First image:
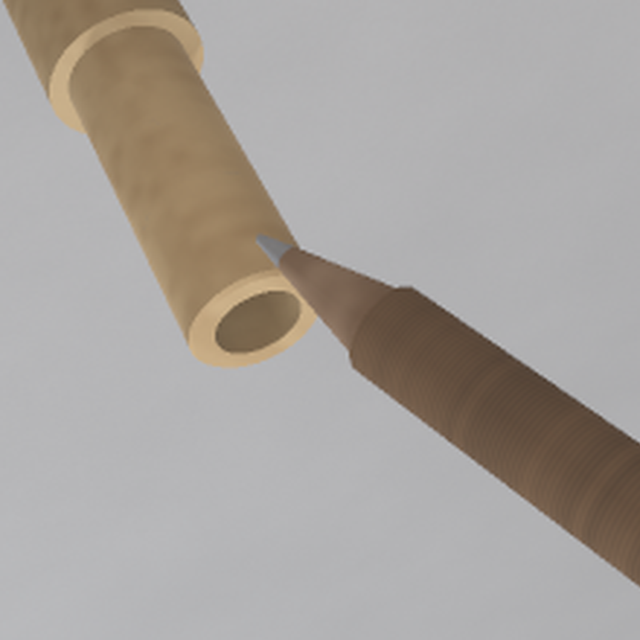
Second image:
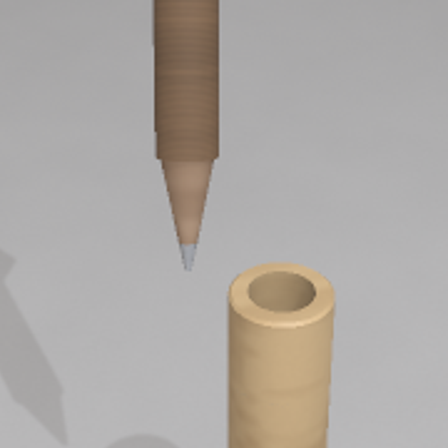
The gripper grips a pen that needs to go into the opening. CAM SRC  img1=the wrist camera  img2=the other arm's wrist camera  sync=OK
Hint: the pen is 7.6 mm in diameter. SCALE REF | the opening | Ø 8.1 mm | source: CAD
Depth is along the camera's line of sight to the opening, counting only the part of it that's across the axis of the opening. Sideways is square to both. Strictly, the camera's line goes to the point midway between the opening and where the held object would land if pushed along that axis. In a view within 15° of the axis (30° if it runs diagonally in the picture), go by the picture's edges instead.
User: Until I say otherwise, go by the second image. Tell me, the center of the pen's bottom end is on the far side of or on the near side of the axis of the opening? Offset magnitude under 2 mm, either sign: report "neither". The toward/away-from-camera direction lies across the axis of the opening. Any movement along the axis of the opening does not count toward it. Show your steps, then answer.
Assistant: The second image: leading end at (188, 270), opening at (281, 291)
The first image: leading end at (258, 237), opening at (258, 322)
Let g be the gap along the axis, d the offset away from the second image's camera, and s the offset to the right in the second image
s ≈ -11.2 mm
In the second image it looks 2.2 mm out along the axis: 0.8 g + 0.6 d + 0.03 s = 2.2
In the first image it looks 3.2 mm across the axis (right is positive): 1.0 d + 0.04 s = 3.2
Solving: g = 0.4 mm, d = 3.6 mm
Answer: far side

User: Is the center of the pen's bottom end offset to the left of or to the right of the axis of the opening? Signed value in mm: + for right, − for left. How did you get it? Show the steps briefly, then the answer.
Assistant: Leading end at (188, 270), opening at (281, 291)
Gap along the axis ≈ 0.3 mm
Pushed straight in, it lands at (188, 272)
Its miss has a component of 93.4 px left
Scale that way ≈ 8.36 px/mm
Offset = 93.4 / 8.36 = 11.2 mm
Answer: -11.2

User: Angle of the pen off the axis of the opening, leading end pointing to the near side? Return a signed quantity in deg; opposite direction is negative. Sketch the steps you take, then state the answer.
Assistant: If it were straight, the pen would be seen about 54° from end-on
It's seen about 75° from end-on
Its back end leans 75 - 54 = 21° to the far side, so its leading end points to the near side
Answer: 21
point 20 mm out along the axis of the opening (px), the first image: (360, 516)
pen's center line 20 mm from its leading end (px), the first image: (446, 374)
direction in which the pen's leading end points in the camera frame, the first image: [-0.60, -0.44, 0.67]
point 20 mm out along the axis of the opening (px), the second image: (285, 145)
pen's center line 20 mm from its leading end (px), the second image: (186, 106)
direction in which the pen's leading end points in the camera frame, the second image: [0.01, 0.98, 0.20]
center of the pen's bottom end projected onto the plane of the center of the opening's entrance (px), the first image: (257, 235)
